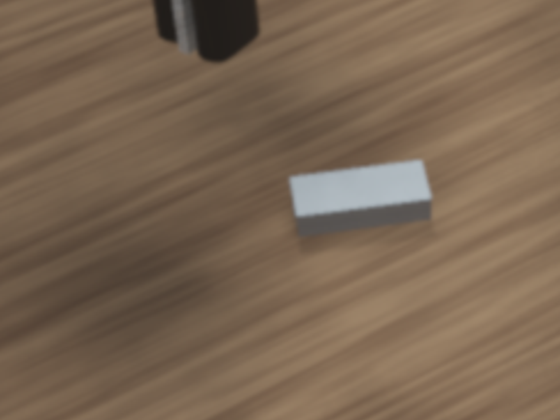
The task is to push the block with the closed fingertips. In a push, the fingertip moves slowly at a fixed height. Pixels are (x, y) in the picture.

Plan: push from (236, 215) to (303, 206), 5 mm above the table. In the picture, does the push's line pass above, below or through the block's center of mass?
Through it

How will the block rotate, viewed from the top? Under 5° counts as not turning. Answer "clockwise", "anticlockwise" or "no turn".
no turn
